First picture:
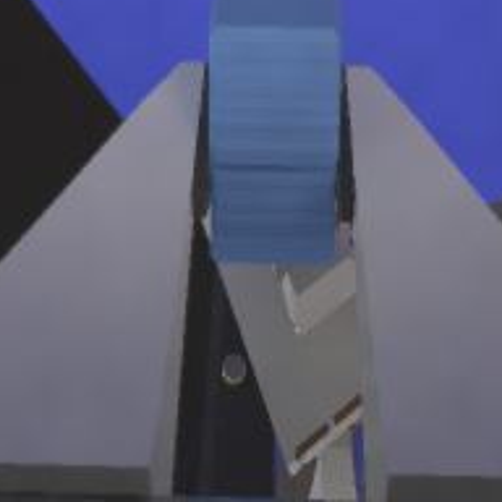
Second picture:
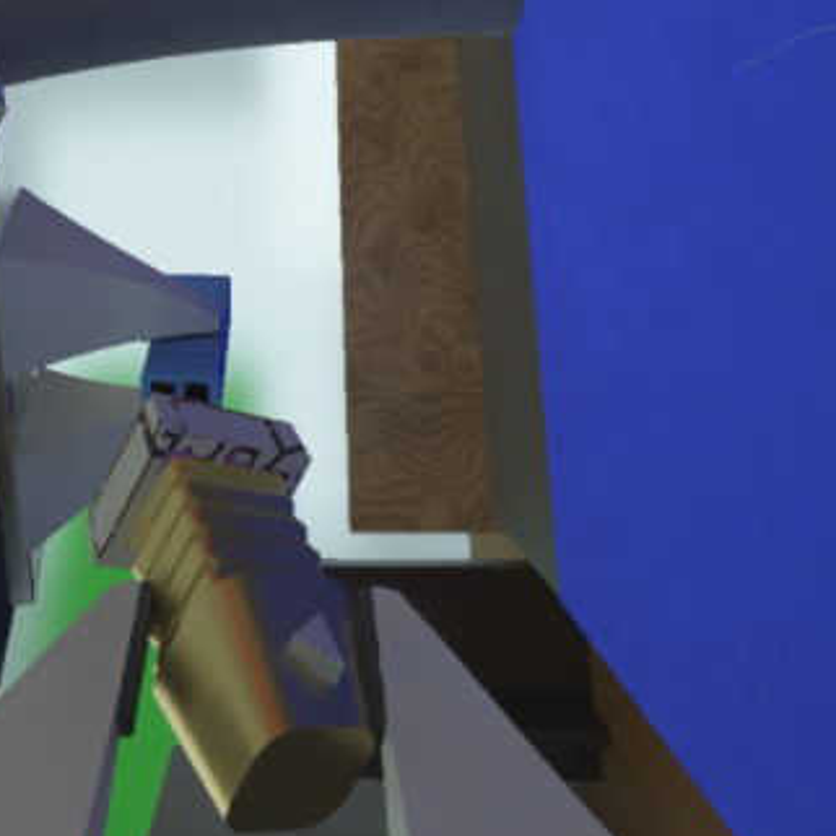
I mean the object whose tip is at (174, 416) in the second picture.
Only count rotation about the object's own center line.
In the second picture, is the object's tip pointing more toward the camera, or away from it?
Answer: away
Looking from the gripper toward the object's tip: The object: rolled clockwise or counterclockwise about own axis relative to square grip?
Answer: clockwise
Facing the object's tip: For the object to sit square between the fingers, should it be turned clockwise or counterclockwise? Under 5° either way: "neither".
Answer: clockwise
